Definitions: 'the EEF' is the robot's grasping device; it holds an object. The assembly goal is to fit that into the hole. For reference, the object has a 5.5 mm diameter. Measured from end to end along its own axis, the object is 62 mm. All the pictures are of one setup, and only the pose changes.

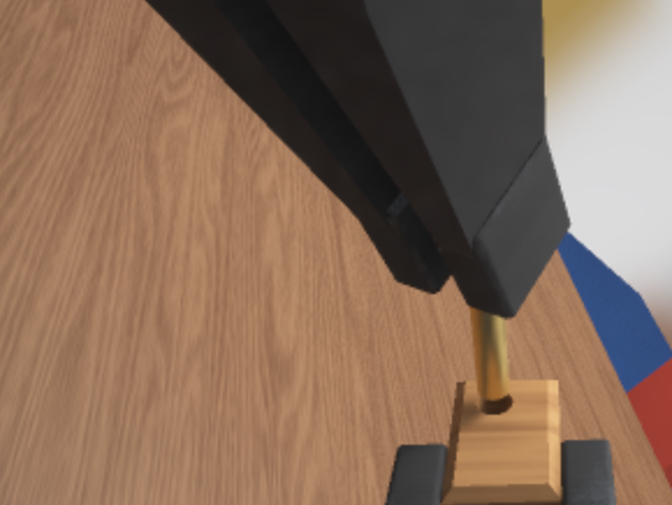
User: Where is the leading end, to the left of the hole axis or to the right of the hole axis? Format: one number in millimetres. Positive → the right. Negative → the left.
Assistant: 0.0

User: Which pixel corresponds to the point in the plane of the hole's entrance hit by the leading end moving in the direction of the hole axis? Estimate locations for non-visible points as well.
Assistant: (494, 402)

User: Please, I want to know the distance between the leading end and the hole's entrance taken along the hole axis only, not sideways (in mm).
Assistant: 2.5

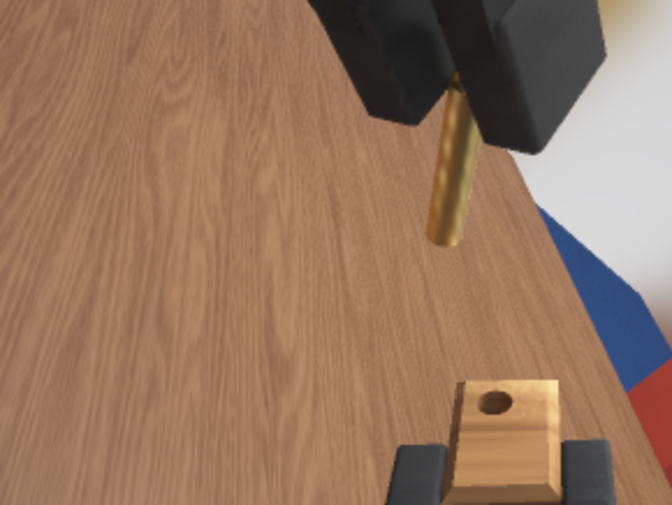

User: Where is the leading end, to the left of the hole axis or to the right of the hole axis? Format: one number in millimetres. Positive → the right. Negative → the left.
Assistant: -5.6

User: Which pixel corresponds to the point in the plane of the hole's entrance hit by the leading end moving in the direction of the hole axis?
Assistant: (460, 388)

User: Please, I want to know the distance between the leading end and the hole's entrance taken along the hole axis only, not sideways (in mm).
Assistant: 30.6

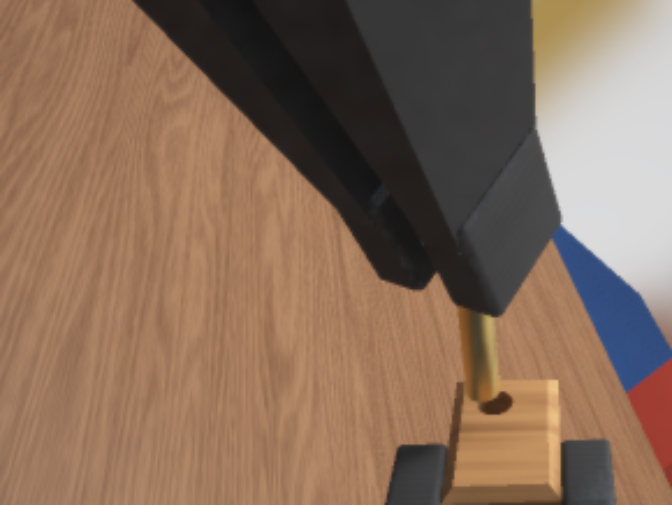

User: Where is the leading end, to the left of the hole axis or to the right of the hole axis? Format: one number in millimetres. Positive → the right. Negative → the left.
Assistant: -1.8

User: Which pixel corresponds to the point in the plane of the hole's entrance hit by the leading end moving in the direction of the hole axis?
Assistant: (485, 417)

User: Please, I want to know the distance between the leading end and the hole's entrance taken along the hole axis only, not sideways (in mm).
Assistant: 5.5

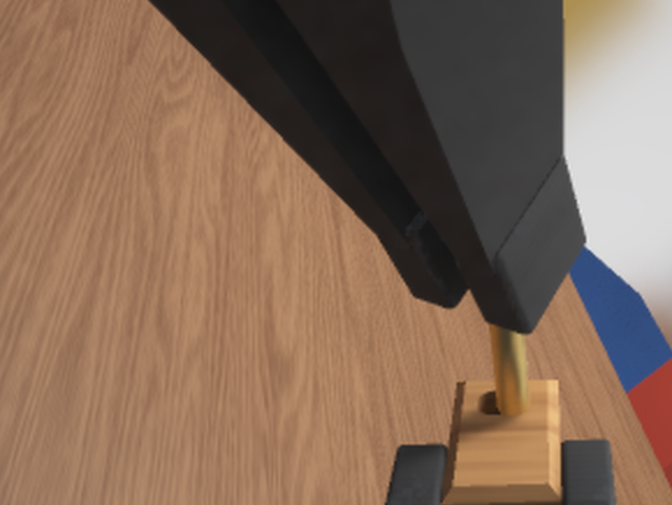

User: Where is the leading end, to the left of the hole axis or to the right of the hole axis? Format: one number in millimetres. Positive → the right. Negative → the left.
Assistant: 3.2

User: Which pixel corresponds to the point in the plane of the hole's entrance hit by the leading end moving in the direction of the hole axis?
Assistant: (514, 408)

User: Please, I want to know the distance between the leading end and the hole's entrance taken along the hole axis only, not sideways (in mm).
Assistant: 0.2
